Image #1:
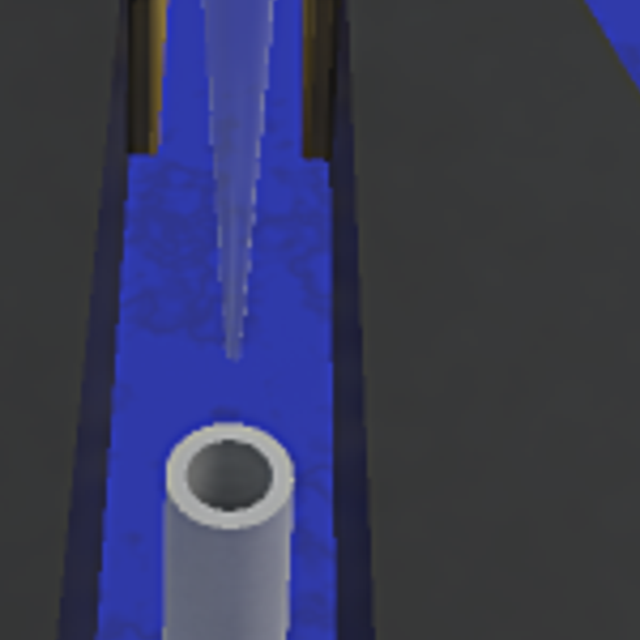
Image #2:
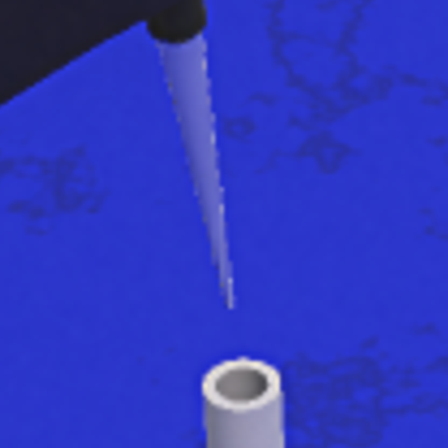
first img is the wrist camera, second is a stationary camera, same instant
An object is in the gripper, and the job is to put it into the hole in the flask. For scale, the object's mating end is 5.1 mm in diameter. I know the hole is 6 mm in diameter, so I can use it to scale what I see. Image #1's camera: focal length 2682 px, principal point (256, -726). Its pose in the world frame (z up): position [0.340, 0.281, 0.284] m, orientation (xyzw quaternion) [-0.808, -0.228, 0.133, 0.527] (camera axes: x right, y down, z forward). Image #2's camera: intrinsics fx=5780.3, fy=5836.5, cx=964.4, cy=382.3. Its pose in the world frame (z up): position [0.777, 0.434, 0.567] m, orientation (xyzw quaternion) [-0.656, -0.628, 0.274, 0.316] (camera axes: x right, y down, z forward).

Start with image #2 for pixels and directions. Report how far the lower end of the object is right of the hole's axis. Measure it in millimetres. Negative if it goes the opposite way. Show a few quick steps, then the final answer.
Tip at (230, 305), hole at (241, 384)
Gap along the axis ≈ 12.0 mm
Pushed straight in, it lands at (234, 387)
Its miss has a component of 7.0 px left
Scale that way ≈ 8.82 px/mm
Offset = 7.0 / 8.82 = 0.8 mm
=> -0.8

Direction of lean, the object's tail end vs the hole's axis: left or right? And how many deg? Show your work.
Tip at (230, 305)
30 mm back along its center line: (191, 101)
If it were straight, that would be at (217, 93)
The difference has a component of 26.2 px left
At about 9.22 px/mm, that's 26.2 / 9.22 = 2.8 mm
Its tail end leans asin(2.8 / 30) = 5° that way, so its tip points right
=> left, 5°

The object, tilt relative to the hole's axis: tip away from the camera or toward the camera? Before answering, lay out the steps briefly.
If it were straight, the object would be seen about 50° from end-on
It's seen about 48° from end-on
Its tail end leans 50 - 48 = 2° toward the camera, so its tip points away from the camera
=> away
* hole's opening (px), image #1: (229, 475)
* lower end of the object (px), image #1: (232, 354)
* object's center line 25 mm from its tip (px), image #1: (237, 85)
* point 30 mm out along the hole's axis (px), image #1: (239, 134)
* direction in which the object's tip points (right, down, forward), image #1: [-0.01, 0.87, 0.50]
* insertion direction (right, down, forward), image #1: [-0.03, 0.91, 0.41]
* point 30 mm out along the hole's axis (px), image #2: (229, 177)
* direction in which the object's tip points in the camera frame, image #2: [0.05, 0.73, 0.69]
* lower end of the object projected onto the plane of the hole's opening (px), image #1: (228, 485)
